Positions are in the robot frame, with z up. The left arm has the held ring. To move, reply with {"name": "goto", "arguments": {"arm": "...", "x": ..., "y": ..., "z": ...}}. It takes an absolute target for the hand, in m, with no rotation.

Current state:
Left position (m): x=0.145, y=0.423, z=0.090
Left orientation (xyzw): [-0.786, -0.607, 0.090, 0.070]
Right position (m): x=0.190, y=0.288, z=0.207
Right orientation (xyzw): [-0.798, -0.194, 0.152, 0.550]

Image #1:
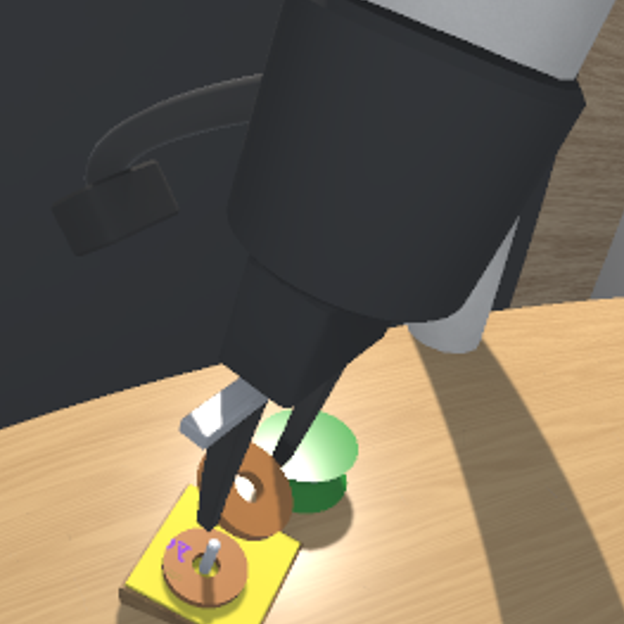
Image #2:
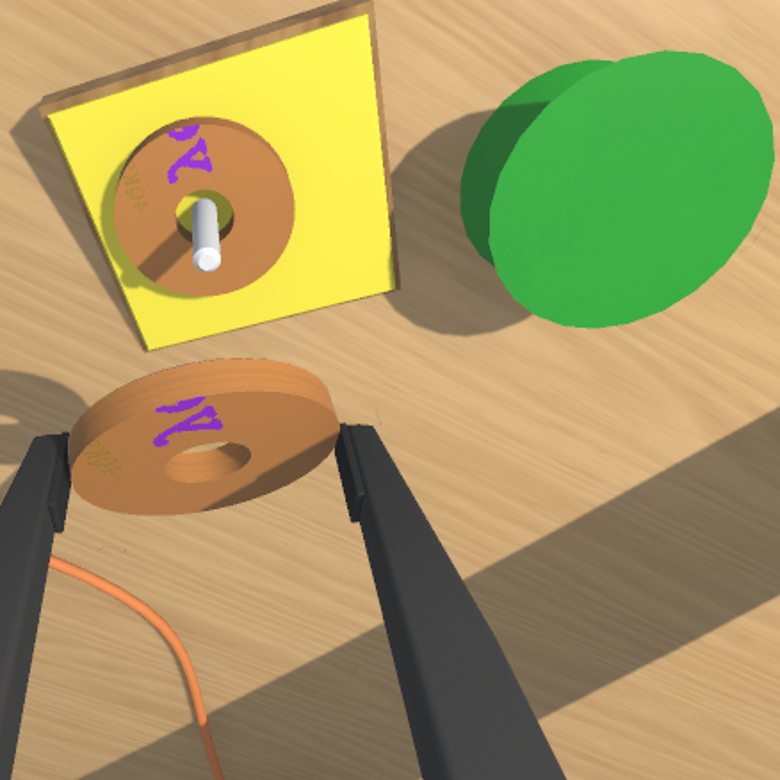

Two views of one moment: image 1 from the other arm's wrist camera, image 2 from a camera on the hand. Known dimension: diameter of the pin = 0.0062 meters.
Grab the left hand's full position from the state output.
x=0.145, y=0.423, z=0.090
